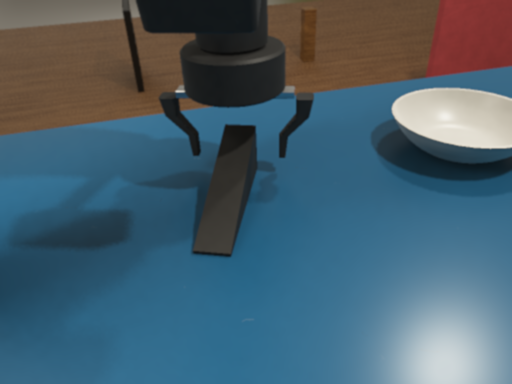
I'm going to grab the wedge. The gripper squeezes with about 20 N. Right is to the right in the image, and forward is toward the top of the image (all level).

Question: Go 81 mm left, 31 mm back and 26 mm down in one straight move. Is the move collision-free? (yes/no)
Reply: no
